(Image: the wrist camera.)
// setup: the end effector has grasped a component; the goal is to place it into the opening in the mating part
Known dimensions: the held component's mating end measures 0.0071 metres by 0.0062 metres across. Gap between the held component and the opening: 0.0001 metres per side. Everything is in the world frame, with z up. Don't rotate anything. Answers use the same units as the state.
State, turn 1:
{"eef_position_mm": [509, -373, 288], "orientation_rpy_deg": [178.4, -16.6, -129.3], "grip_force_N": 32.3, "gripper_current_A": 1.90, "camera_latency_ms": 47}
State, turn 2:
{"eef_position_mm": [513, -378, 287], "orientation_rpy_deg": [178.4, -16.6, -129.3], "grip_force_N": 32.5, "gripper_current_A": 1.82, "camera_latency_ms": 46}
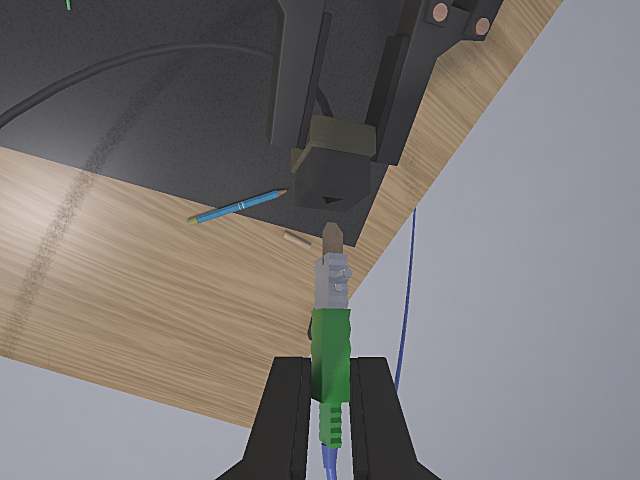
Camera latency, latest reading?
46 ms
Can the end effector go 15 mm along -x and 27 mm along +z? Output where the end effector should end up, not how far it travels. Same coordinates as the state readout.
[498, -378, 314]
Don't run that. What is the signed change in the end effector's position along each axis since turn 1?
[4, -5, -1]
